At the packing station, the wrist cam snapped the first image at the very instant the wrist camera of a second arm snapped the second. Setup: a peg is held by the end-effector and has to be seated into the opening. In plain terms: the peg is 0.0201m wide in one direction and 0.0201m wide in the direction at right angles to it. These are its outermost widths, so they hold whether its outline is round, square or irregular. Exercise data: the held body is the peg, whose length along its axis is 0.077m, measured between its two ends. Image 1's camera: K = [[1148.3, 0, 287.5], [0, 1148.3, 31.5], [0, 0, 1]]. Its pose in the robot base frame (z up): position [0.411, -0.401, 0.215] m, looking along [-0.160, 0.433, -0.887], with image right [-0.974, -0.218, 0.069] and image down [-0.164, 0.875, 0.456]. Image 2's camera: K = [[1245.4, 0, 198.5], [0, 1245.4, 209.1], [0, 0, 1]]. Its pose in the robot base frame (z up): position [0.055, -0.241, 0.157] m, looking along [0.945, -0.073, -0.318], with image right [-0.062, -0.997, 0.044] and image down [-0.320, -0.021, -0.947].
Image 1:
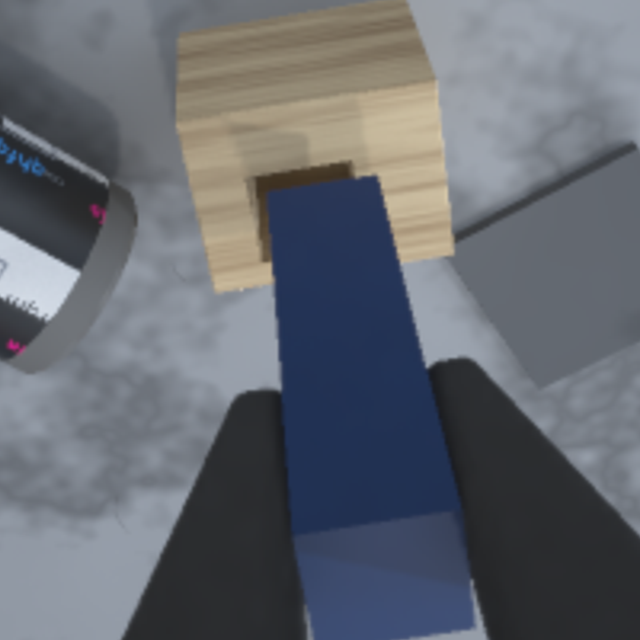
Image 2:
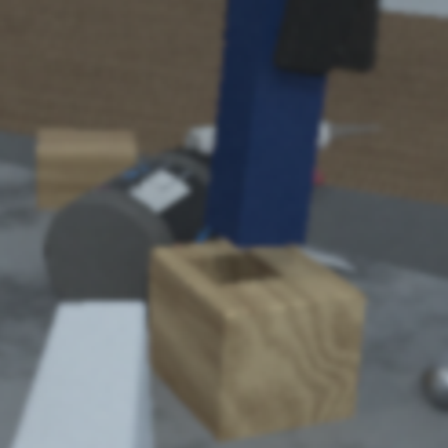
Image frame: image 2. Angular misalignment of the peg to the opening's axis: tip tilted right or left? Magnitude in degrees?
Left, 3.3°

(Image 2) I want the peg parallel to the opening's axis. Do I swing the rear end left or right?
Left

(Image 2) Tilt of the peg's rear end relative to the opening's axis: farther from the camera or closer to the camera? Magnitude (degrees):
Farther, 1.9°

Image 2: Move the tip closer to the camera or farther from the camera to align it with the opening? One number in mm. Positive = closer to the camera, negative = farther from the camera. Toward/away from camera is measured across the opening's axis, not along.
-2

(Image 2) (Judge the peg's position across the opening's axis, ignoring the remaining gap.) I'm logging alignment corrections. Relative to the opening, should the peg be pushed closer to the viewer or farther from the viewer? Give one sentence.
It should be pushed farther from the viewer.

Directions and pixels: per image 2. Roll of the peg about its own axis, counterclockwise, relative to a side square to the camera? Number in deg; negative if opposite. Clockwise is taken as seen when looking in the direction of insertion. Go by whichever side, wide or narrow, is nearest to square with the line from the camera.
+29.3
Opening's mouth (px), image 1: (306, 212)
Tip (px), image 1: (329, 229)
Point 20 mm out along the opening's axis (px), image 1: (315, 280)
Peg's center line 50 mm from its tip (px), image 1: (361, 425)
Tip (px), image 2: (253, 235)
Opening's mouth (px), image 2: (234, 267)
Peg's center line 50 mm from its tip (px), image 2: (276, 48)
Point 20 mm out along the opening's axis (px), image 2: (238, 197)
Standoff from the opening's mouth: 10 mm
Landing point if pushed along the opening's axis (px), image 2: (251, 271)
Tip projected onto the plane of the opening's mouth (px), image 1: (324, 196)

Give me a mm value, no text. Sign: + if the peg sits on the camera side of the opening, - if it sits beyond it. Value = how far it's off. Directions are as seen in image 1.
3

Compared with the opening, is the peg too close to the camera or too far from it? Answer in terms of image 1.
Too close

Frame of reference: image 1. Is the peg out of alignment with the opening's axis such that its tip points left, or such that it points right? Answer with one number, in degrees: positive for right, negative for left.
+0.2

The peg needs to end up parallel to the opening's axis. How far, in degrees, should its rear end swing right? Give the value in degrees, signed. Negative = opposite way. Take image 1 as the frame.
+0.2
